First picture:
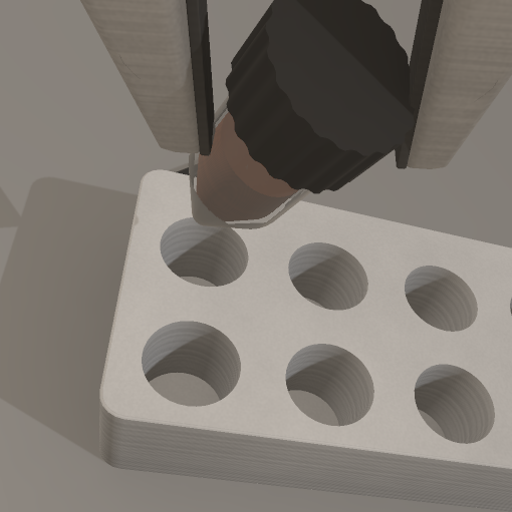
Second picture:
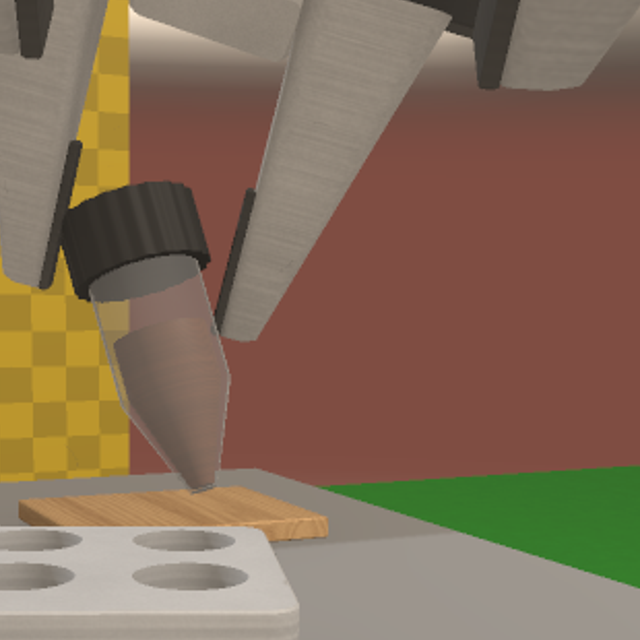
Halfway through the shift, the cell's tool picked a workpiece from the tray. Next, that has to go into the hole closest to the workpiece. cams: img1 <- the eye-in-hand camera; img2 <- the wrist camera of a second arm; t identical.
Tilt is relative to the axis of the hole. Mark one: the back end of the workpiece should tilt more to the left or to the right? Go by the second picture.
right
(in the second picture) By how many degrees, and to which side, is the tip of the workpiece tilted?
16° to the right
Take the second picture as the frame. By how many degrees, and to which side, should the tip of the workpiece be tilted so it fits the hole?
16° to the left
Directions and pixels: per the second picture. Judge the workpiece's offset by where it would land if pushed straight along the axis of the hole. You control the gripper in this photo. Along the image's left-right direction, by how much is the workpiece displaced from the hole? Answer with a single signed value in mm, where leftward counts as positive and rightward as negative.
-2.5 mm
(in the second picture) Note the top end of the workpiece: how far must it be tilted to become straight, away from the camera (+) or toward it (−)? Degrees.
-16°
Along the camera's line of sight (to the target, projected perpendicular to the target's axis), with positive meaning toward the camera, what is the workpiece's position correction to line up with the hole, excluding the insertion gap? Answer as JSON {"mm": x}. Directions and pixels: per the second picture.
{"mm": 3.9}
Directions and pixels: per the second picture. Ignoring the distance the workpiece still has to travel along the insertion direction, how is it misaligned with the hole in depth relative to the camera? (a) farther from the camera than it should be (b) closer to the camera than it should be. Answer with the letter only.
a
